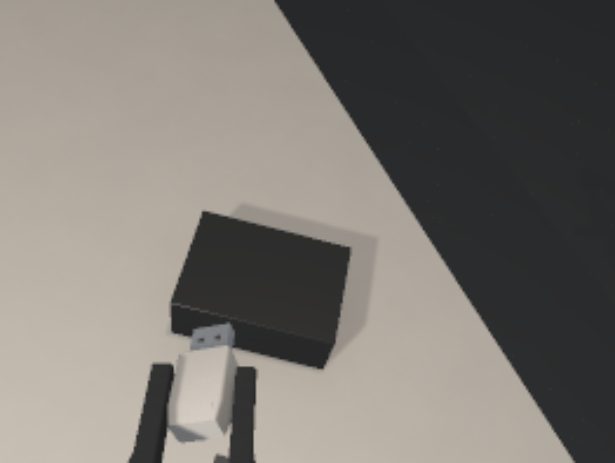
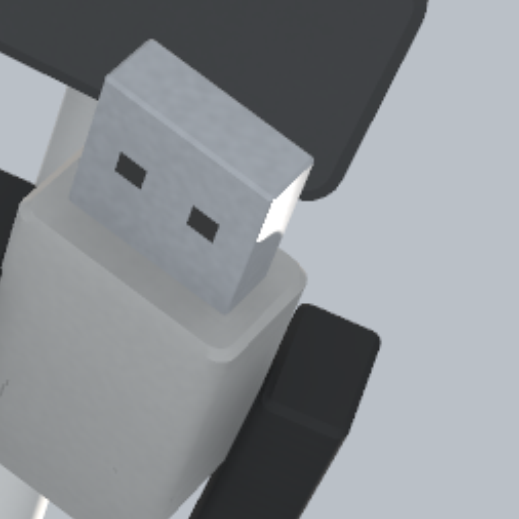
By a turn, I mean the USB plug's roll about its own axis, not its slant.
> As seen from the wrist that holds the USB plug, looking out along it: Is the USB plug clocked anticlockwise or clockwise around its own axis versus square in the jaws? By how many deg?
anticlockwise, 18 degrees
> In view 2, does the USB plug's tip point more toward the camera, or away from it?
toward
